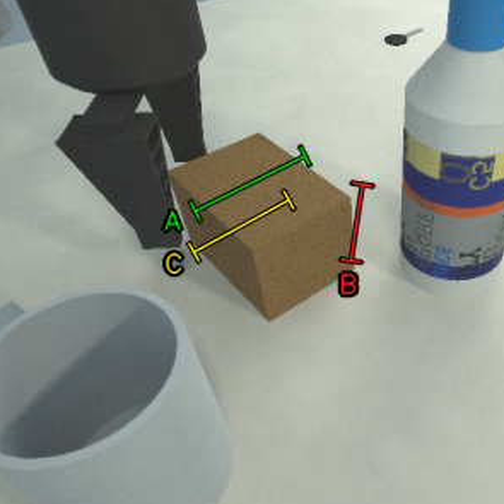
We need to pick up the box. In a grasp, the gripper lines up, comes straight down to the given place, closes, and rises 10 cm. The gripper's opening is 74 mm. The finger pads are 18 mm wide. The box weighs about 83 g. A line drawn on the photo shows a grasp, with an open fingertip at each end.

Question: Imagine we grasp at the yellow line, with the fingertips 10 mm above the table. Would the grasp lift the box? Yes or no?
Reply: Yes
